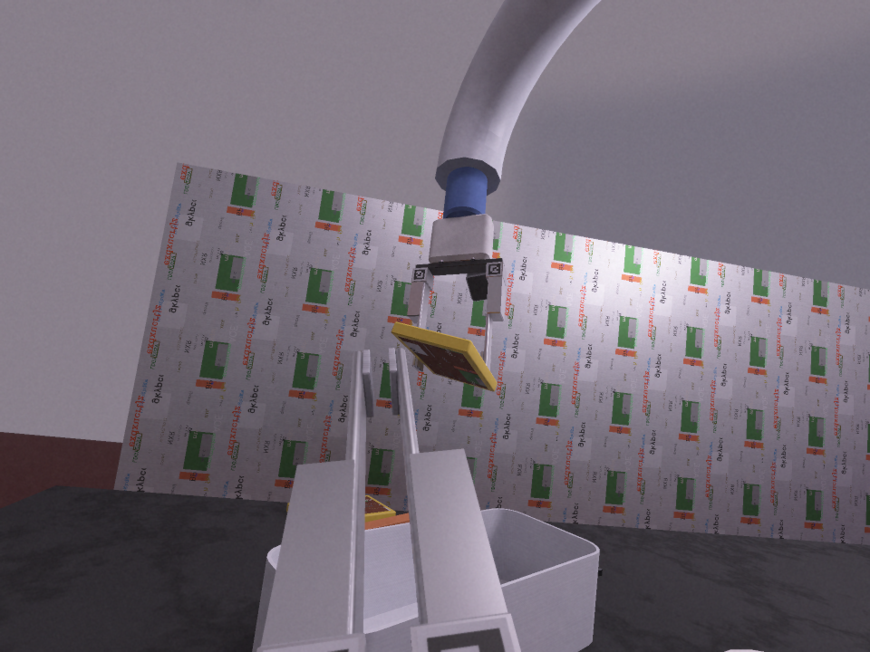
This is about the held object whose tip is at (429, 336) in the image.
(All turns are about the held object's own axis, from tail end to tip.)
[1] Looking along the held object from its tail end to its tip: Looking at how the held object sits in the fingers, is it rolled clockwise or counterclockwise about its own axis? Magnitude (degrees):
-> Counterclockwise, 15.4°
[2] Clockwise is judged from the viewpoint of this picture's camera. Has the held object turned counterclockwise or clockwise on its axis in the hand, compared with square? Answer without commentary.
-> Clockwise
